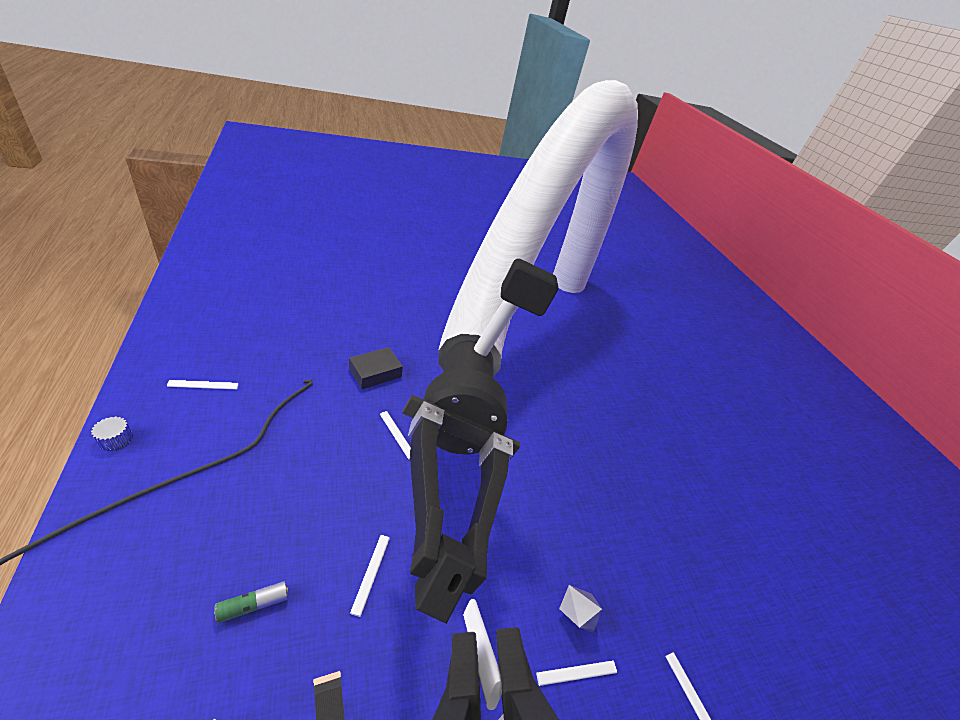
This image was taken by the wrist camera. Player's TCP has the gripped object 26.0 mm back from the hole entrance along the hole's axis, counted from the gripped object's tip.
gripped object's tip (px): x=469, y=608
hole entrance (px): x=455, y=583
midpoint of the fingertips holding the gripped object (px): x=487, y=655
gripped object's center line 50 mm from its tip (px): x=486, y=664
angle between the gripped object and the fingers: 8°
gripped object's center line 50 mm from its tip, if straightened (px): x=487, y=678
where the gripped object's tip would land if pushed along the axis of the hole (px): x=463, y=583
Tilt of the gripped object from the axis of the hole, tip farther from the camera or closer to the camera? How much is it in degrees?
farther, 5°
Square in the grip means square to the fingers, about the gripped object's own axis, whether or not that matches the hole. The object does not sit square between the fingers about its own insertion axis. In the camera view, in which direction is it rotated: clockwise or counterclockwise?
Clockwise
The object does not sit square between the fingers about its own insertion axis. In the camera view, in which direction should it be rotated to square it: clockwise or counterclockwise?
Counterclockwise
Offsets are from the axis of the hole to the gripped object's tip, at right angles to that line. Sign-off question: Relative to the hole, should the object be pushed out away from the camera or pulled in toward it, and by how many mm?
In toward the camera, 1.4 mm
